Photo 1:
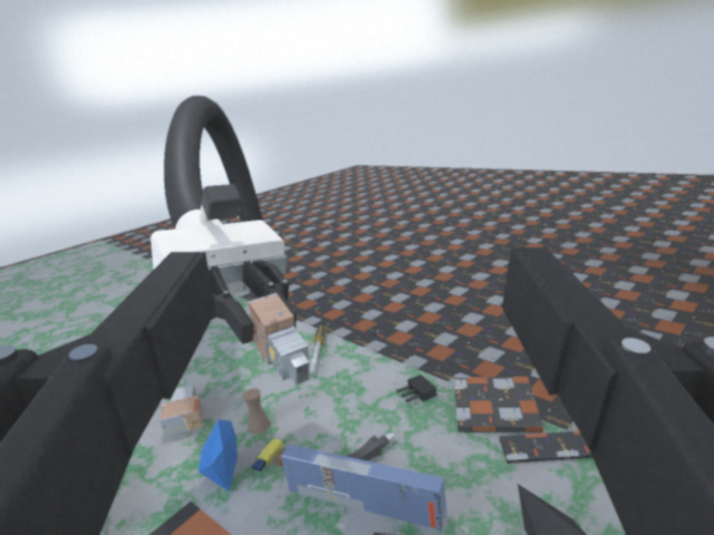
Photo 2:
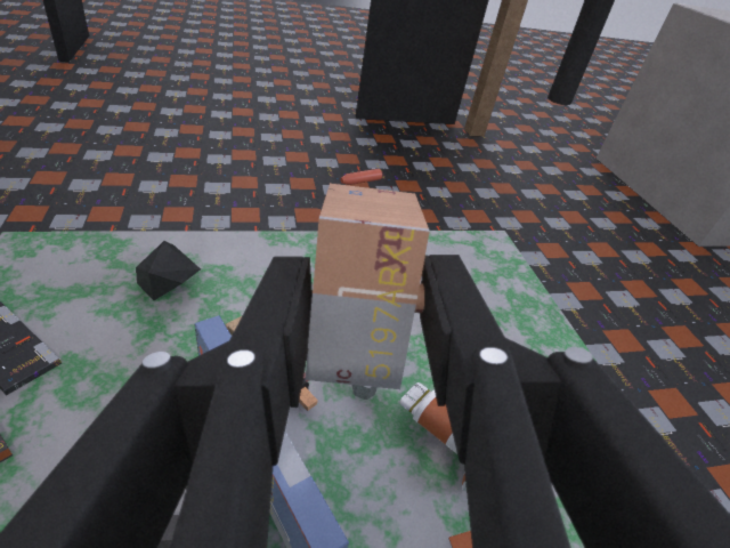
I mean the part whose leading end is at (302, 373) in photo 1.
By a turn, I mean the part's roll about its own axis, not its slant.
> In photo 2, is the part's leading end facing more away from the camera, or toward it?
Away
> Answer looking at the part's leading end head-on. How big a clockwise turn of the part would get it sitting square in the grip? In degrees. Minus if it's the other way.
8
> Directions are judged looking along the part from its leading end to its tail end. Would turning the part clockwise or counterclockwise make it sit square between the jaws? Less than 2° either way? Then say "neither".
Clockwise
